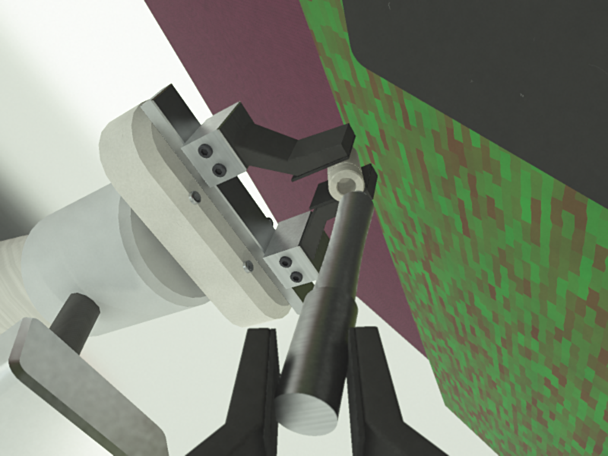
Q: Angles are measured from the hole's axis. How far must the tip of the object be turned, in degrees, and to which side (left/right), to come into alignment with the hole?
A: 13 degrees, left

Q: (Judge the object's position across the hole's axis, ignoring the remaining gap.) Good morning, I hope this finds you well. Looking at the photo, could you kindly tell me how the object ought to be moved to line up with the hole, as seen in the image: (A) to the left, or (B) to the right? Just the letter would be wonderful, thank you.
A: A

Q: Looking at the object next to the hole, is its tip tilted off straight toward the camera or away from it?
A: Its tip is tilted off toward the camera.
